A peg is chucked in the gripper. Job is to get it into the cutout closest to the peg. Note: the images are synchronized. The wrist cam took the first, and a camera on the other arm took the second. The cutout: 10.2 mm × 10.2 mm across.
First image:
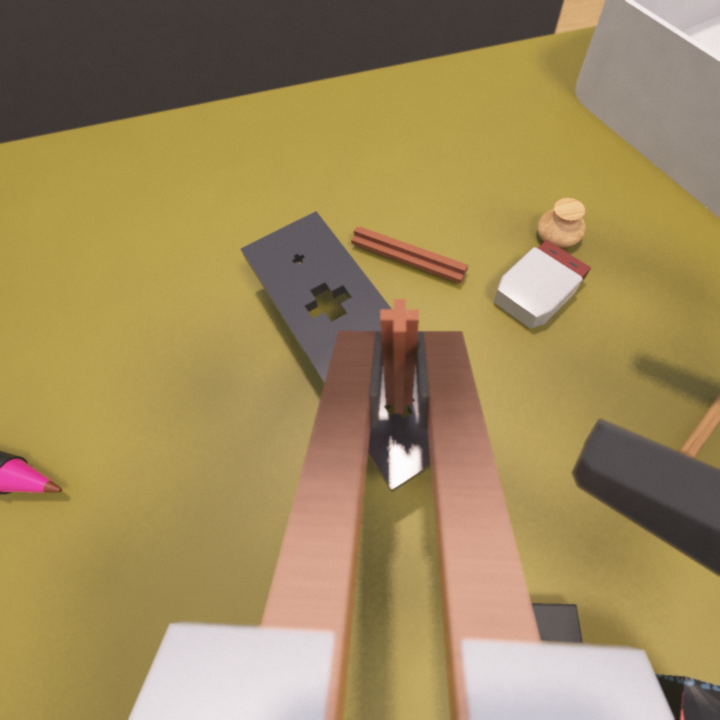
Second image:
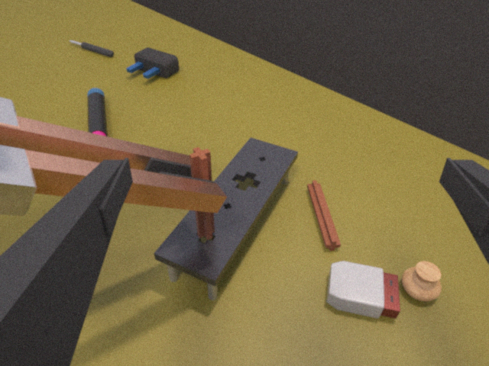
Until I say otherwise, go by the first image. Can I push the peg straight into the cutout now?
No. Roll the peg 34° anticlockwise, as seen from its tail end. Then push it straight in.
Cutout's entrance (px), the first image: (399, 403)
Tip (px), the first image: (398, 401)
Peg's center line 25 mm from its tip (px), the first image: (399, 369)
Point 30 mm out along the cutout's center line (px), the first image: (399, 364)
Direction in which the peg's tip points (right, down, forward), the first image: [0.07, 0.45, 0.89]
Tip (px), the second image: (206, 233)
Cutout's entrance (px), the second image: (205, 235)
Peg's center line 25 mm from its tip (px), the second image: (203, 200)
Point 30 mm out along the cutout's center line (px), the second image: (202, 195)
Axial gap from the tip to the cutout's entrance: 1 mm
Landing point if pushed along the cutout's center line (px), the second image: (206, 234)
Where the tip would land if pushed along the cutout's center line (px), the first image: (398, 402)
